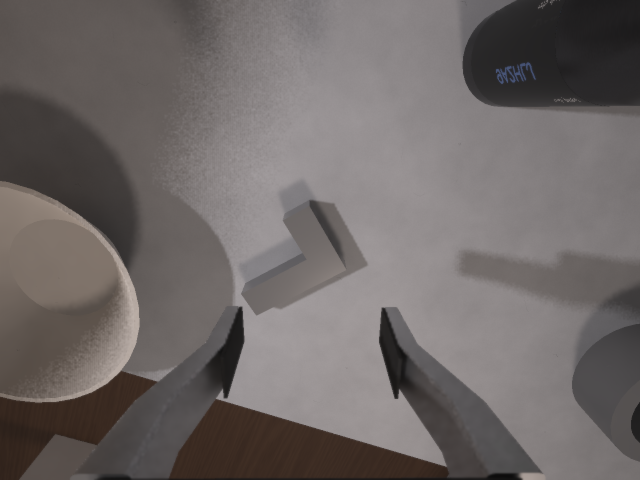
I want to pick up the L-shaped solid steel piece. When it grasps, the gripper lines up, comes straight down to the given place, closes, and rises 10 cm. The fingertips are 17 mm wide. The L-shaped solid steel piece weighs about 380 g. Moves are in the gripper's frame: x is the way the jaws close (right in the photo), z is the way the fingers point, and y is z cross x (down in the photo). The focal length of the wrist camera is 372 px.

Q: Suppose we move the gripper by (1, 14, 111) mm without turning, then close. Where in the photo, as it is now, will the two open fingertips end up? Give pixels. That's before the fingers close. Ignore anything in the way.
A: (273, 257) and (354, 258)

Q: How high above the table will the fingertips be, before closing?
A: 27 mm

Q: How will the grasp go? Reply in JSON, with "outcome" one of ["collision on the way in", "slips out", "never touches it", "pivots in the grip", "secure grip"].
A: {"outcome": "never touches it"}
